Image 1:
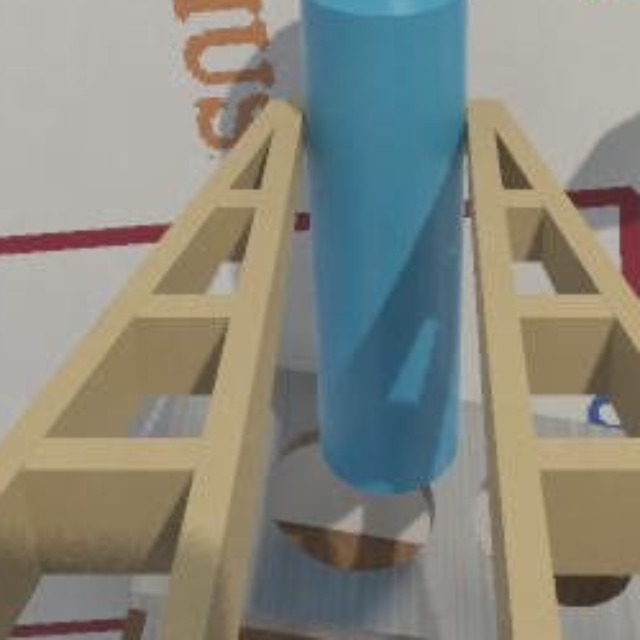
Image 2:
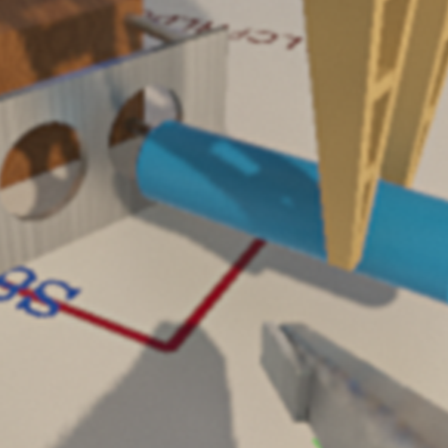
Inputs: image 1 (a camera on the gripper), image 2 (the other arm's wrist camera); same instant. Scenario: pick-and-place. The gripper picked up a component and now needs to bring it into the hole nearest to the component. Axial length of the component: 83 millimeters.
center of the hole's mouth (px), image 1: [351, 494]
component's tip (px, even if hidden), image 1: [389, 446]
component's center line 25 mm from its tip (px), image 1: [388, 321]
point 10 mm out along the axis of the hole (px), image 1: [365, 448]
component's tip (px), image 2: [155, 157]
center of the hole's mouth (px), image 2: [146, 132]
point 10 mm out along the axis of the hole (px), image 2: [171, 145]
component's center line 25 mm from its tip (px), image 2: [237, 184]
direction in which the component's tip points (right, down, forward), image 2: [-0.80, -0.29, 0.53]
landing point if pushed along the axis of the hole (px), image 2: [135, 146]
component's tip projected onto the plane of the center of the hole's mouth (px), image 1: [377, 484]
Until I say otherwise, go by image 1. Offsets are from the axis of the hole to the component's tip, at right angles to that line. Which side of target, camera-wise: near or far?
Far.
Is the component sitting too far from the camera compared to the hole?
Yes
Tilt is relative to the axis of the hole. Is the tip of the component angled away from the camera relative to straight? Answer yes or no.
yes
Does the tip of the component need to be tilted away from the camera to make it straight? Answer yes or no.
no
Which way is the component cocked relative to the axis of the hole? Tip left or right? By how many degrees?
13.1° right
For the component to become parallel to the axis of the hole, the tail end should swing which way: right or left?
right
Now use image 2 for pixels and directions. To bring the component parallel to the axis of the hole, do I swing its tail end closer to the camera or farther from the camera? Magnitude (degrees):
10.3° closer
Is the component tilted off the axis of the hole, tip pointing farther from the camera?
no
